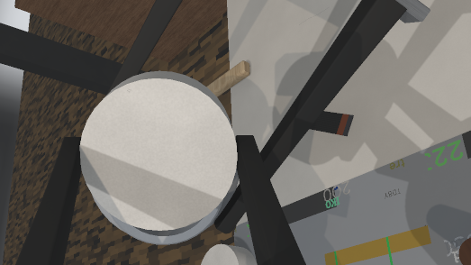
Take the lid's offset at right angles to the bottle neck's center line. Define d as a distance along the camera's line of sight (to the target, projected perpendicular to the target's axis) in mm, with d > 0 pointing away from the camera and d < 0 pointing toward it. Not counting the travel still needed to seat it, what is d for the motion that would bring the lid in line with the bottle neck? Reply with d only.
21.0
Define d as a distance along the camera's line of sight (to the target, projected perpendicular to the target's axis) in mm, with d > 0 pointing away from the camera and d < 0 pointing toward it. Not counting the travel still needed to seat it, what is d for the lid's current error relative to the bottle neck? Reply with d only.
-21.0
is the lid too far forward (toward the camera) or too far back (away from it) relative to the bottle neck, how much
too far forward, 21.0 mm
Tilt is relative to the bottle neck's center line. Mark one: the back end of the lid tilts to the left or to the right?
left
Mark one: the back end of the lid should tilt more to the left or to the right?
right
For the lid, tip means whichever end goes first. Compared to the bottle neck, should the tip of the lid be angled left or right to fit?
Left.
